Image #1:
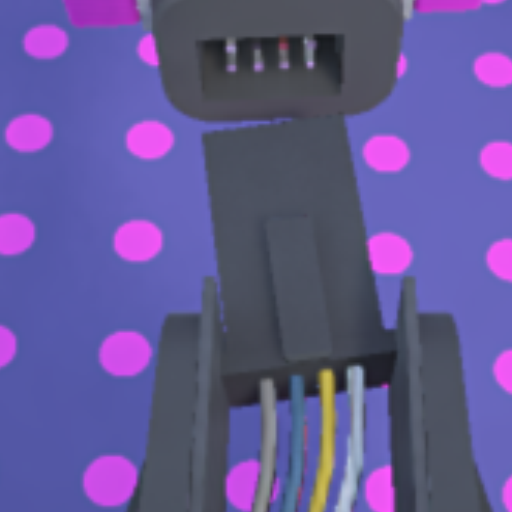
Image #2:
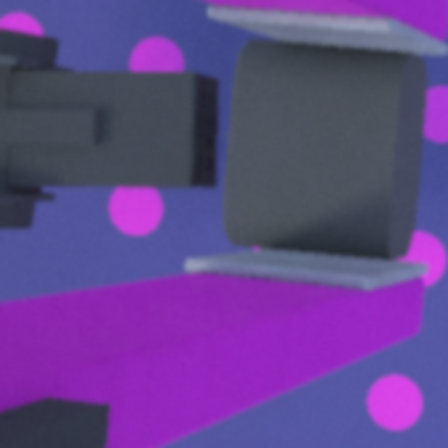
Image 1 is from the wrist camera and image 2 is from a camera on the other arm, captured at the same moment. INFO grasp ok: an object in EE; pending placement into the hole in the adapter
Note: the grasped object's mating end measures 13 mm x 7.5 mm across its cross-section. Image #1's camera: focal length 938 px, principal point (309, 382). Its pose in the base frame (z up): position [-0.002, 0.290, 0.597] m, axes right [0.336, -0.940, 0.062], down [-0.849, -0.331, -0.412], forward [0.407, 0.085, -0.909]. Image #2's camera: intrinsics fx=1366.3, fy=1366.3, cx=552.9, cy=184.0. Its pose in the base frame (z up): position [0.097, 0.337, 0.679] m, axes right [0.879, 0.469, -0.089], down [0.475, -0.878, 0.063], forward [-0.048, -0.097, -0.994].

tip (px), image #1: (275, 145)
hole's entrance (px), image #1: (271, 68)
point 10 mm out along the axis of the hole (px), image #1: (276, 154)
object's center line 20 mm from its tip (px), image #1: (304, 338)
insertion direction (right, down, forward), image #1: [-0.06, -0.90, 0.42]
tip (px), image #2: (206, 131)
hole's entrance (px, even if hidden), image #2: (253, 135)
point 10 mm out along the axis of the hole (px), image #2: (166, 127)
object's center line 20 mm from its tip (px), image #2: (42, 130)
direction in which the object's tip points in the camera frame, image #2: [0.99, 0.01, -0.13]
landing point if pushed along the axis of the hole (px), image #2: (261, 136)
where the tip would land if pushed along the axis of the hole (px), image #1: (272, 93)

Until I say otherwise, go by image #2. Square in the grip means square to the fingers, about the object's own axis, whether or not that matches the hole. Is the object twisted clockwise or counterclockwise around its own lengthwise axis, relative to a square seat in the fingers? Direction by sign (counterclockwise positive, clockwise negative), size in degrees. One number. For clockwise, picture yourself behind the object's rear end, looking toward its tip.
2

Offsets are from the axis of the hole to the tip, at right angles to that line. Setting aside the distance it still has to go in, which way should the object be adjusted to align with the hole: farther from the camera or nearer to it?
Nearer

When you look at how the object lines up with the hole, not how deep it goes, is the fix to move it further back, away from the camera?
No

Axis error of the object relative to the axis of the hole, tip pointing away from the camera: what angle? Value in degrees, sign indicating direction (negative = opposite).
-4

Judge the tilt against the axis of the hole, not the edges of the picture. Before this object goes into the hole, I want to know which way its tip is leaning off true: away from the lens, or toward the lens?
Toward the lens

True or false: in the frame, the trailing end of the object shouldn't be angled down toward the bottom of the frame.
True

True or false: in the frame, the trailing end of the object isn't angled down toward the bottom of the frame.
False

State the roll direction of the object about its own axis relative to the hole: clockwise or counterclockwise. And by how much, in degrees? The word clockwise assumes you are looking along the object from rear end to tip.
counterclockwise, 2°

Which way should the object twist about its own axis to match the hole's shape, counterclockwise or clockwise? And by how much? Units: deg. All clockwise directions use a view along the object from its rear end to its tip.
clockwise, 2°
